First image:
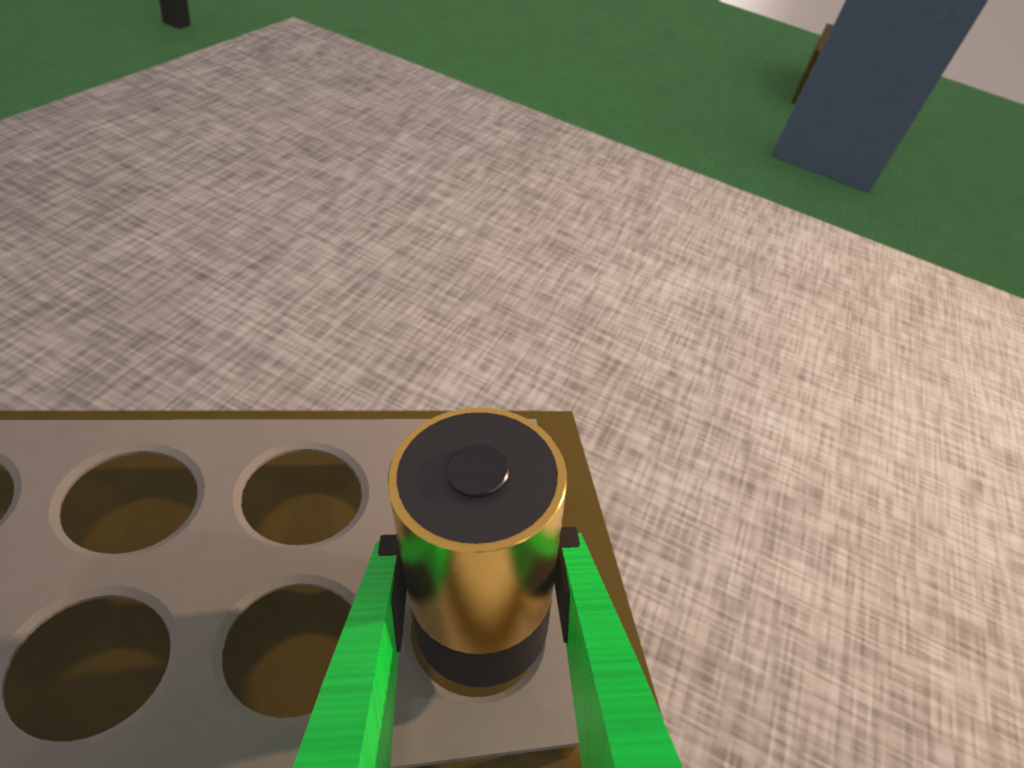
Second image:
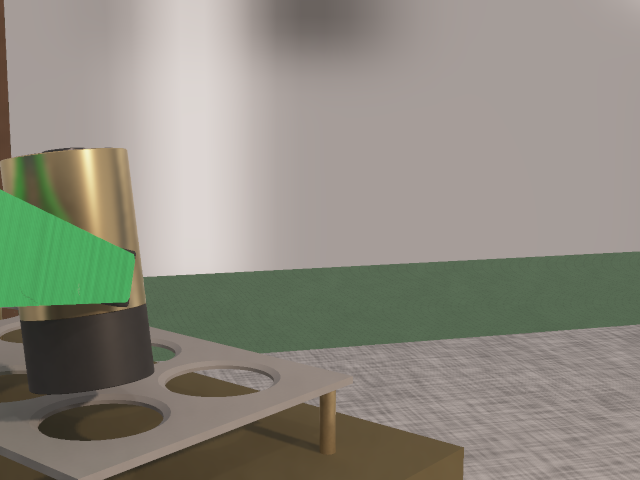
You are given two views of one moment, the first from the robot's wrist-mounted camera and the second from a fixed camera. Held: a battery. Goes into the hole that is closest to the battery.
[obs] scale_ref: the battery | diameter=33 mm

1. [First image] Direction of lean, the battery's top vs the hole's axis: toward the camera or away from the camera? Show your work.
Bottom at (482, 620)
50 mm back along its center line: (478, 506)
If it were straight, that would be at (521, 506)
The difference has a component of 12.0 px toward the camera
At about 4.19 px/mm, that's 12.0 / 4.19 = 2.9 mm
Its top leans asin(2.9 / 50) = 3° that way, so its bottom points away from the camera
So: toward
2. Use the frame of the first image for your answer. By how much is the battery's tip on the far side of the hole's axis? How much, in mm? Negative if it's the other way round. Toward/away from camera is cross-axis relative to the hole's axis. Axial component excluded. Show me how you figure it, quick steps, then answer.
The first image: bottom at (482, 620), hole at (475, 629)
The second image: bottom at (92, 381), hole at (101, 415)
Let g be the gap along the axis, d the offset away from the first image's camera, and s the offset to the right in the first image
s ≈ 0.8 mm
In the first image it looks 2.6 mm out along the axis: 0.44 g + 0.9 d = 2.6
In the second image it looks 9.2 mm out along the axis: 0.94 g + 0.07 d - 0.32 s = 9.2
Solving: g = 10.2 mm, d = -2.1 mm
So: -2.1
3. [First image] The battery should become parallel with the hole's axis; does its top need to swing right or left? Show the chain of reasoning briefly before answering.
Bottom at (482, 620)
50 mm back along its center line: (478, 506)
If it were straight, that would be at (521, 506)
The difference has a component of 39.9 px left
At about 5.08 px/mm, that's 39.9 / 5.08 = 7.9 mm
Its top leans asin(7.9 / 50) = 9° that way, so its bottom points right
So: right
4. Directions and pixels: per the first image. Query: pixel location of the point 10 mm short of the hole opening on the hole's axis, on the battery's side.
(481, 611)
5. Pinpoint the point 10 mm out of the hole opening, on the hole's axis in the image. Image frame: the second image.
(99, 380)
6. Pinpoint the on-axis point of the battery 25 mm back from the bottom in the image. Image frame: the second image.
(81, 289)
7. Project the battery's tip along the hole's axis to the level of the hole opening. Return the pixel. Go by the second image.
(94, 417)
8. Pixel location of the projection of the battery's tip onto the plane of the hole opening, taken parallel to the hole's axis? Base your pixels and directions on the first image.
(476, 637)
